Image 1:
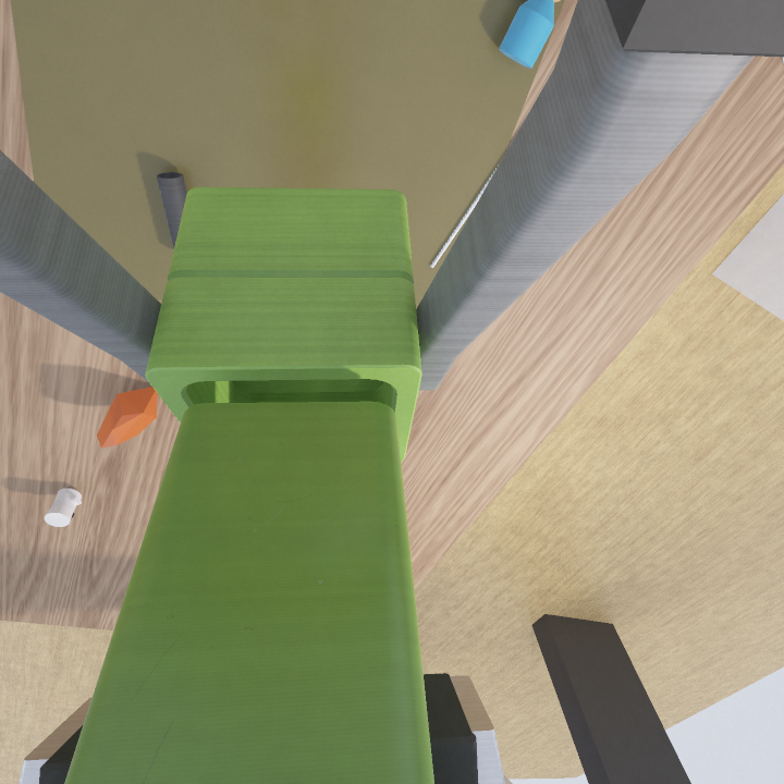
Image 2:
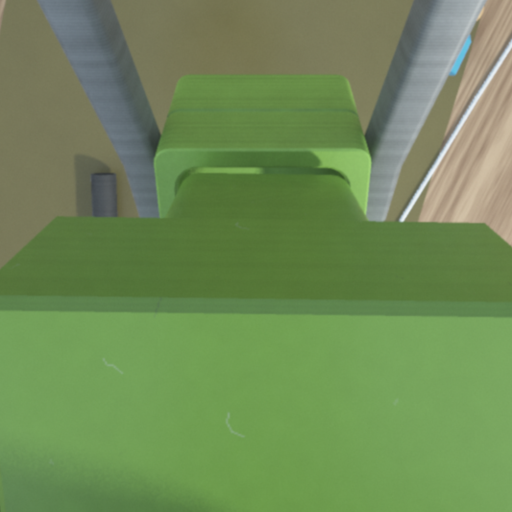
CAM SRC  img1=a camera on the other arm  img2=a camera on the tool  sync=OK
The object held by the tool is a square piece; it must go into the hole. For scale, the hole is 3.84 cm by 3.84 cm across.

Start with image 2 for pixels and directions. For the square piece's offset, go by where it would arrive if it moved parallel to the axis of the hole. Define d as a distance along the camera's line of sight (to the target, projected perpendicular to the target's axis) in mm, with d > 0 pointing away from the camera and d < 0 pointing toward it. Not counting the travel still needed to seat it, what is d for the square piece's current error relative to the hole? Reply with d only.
-2.7

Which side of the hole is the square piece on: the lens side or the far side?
the lens side

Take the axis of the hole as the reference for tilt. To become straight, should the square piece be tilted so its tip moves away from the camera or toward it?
It should be tilted so its tip moves toward the camera.

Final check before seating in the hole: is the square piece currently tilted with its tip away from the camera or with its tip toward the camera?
It is tilted with its tip 16.5° away from the camera.
